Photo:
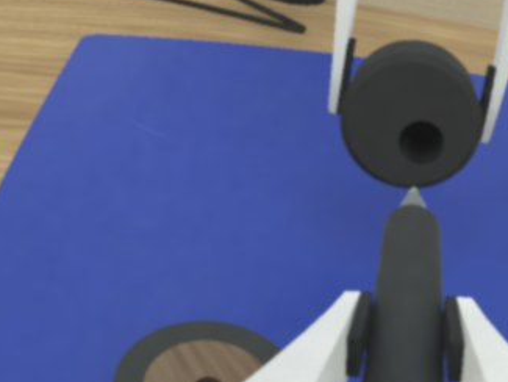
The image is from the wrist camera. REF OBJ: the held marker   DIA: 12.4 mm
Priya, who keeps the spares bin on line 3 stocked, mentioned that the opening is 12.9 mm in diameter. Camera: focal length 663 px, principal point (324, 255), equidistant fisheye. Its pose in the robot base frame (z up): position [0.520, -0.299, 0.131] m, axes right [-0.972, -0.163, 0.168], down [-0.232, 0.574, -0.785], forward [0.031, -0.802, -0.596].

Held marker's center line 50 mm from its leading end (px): (408, 292)
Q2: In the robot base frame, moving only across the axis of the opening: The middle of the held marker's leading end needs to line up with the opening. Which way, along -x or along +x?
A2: -x
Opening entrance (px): (421, 142)
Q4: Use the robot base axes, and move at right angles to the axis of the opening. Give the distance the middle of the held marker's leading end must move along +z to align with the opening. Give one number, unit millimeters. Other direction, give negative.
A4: 4.5
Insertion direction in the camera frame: [0.14, -0.46, 0.88]
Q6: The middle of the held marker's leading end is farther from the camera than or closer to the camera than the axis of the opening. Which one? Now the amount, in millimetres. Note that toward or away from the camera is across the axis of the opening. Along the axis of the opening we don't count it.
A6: Farther, 4.3 mm
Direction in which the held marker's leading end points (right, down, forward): [0.14, -0.46, 0.88]
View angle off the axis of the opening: 17.9°
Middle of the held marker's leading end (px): (413, 189)
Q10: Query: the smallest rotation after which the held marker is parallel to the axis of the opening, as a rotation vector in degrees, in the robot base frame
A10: [0, 0, 0]
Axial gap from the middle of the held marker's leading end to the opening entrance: 25.0 mm
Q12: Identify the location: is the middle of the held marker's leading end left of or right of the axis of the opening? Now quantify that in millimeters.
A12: Left, 1.7 mm
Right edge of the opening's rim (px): (444, 143)
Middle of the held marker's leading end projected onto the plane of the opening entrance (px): (415, 156)
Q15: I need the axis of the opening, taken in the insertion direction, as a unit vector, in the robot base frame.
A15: [0.00, -0.99, -0.14]
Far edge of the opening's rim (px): (420, 164)
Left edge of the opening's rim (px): (398, 142)
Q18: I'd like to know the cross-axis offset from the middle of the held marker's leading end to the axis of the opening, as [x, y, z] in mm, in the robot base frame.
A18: [-0.8, -0.6, 4.5]
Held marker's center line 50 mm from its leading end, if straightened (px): (408, 292)
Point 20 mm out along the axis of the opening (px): (421, 166)
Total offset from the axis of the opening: 4.6 mm
